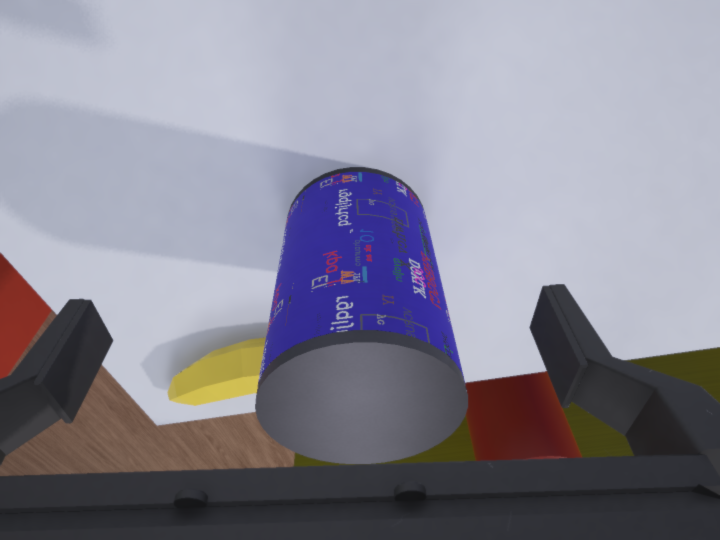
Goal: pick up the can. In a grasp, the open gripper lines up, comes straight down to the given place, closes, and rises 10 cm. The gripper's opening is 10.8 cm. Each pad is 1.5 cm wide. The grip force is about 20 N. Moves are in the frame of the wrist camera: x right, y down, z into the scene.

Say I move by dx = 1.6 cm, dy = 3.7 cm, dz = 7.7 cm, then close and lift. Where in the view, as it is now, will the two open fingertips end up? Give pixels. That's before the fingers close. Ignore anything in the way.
(245, 388) and (504, 380)

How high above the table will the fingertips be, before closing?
8.5 cm

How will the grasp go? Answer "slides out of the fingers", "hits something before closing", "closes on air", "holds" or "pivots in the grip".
holds
